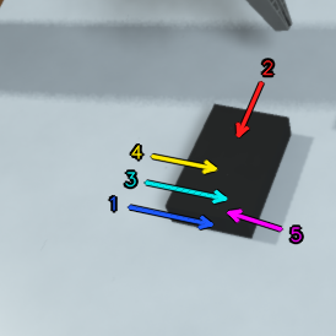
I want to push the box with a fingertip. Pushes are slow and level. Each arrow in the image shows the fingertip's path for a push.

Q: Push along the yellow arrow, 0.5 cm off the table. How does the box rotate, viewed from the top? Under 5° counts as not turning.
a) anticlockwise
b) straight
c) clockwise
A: b
